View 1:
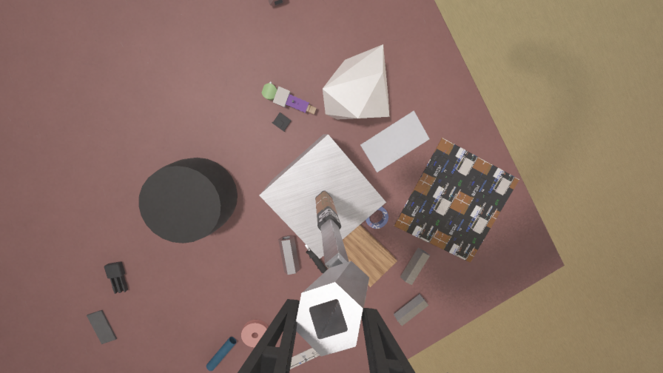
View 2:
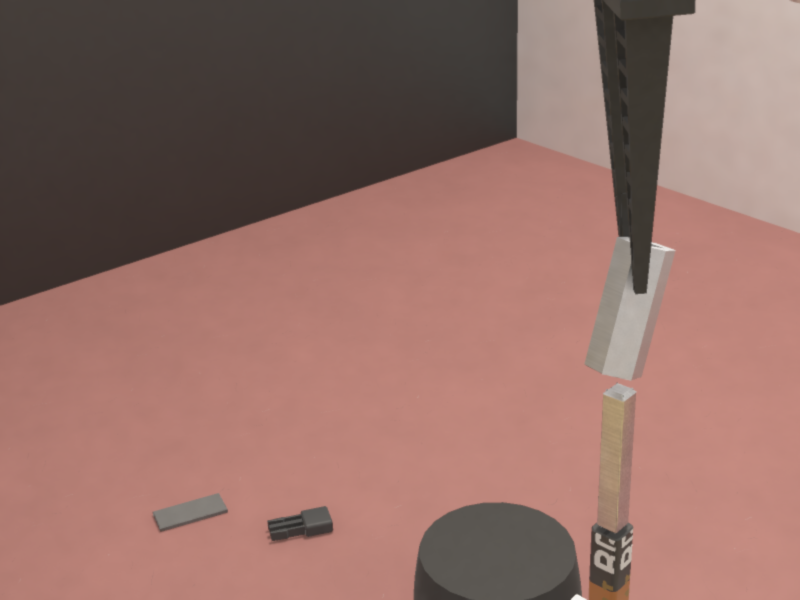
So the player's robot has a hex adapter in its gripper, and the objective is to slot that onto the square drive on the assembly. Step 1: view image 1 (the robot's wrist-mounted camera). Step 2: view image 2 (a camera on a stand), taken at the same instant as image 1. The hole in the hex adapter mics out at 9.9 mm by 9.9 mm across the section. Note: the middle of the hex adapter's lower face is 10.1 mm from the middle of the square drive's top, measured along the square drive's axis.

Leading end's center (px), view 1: (346, 284)
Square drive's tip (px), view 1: (337, 266)
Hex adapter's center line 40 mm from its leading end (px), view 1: (333, 309)
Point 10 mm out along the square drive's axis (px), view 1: (339, 276)
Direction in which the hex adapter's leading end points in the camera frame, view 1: [0.17, 0.11, 0.98]
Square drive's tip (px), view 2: (619, 388)
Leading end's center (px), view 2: (612, 371)
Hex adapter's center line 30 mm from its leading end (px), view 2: (632, 294)
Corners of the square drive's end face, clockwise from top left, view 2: (605, 389), (616, 381), (634, 387), (623, 396)
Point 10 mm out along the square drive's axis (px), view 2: (621, 366)
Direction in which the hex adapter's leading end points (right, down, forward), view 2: [-0.22, 0.96, 0.19]
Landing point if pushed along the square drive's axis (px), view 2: (611, 394)
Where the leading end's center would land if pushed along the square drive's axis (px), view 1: (344, 274)
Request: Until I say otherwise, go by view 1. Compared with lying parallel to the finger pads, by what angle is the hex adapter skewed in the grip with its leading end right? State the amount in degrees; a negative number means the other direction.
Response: 11.9
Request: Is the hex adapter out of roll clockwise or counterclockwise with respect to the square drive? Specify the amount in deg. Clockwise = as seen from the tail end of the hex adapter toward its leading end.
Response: Clockwise, 21.2 degrees
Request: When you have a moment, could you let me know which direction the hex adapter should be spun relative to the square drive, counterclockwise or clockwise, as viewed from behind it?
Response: Counterclockwise
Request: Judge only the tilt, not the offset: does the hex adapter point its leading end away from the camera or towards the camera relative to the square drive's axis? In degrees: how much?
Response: Away, 19.2 degrees
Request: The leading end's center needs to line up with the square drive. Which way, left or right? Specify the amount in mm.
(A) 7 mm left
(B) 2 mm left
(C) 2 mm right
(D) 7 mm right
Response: B
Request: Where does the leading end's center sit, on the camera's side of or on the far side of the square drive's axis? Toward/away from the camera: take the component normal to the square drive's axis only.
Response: Far side
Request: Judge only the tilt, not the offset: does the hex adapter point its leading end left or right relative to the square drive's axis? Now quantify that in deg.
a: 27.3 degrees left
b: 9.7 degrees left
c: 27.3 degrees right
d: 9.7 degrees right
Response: d
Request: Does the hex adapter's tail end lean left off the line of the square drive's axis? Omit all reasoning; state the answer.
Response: Yes
